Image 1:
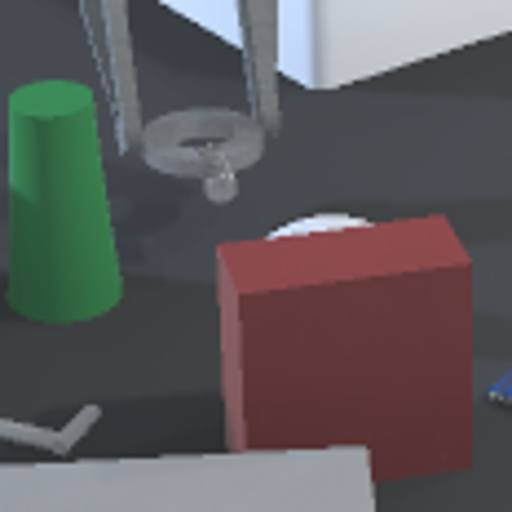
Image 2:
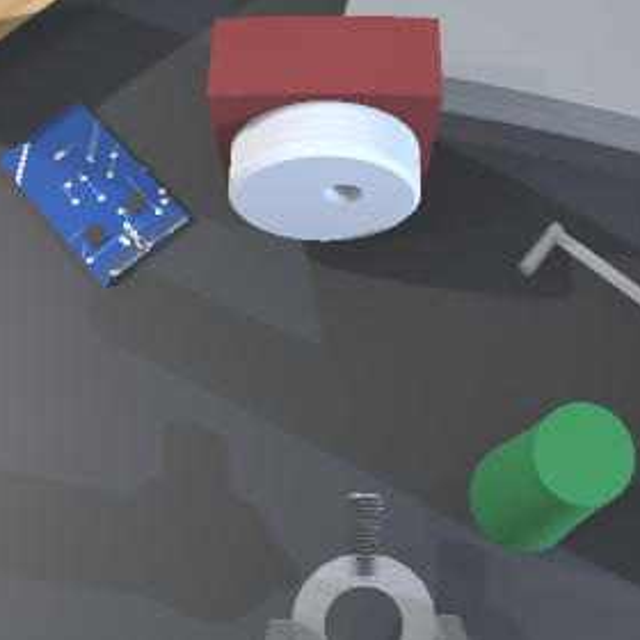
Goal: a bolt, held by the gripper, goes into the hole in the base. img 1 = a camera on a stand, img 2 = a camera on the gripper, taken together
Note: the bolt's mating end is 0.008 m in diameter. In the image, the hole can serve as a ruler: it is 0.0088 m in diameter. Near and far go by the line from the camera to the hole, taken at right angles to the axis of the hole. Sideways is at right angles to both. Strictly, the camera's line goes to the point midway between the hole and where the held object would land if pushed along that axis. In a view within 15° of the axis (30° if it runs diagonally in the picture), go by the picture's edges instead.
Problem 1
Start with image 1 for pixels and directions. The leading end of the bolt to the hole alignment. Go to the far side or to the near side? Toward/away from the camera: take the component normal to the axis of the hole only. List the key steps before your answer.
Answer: Image 1: tip at (221, 189), hole at (300, 289)
Image 2: tip at (364, 495), hole at (343, 193)
Let g be the gap along the axis, d the offset away from image 1's camera, and s the offset to the right in image 1
s ≈ -7.0 mm
In image 1 it looks 30.4 mm out along the axis: 0.51 g - 0.86 d - 0.01 s = 30.4
In image 2 it looks 64.8 mm out along the axis: 0.87 g + 0.46 d - 0.17 s = 64.8
Solving: g = 69.9 mm, d = 6.2 mm
Answer: Near side
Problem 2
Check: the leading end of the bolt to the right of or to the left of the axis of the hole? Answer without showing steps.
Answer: Left
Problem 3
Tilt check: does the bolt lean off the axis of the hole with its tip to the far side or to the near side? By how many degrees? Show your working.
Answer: Tip at (221, 189)
30 mm back along its center line: (200, 139)
If it were straight, that would be at (198, 137)
The difference has a component of 2.9 px to the far side
At about 3.52 px/mm, that's 2.9 / 3.52 = 0.8 mm
Its rear end leans asin(0.8 / 30) = 2° that way, so its tip points to the near side
Answer: Near side, 2 degrees
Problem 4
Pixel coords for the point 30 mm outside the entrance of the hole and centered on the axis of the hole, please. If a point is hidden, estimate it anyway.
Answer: (272, 229)
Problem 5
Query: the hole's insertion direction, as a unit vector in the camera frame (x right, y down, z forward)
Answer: [0.22, 0.45, -0.87]
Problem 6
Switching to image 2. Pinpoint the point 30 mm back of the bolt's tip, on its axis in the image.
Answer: (363, 633)
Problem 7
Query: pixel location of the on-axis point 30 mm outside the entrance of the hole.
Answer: (343, 312)
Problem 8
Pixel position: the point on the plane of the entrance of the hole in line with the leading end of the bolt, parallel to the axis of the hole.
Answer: (361, 209)
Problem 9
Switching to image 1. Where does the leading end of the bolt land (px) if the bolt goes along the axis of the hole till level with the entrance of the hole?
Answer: (282, 323)
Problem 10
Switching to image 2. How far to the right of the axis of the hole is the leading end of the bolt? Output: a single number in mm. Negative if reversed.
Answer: 4.3
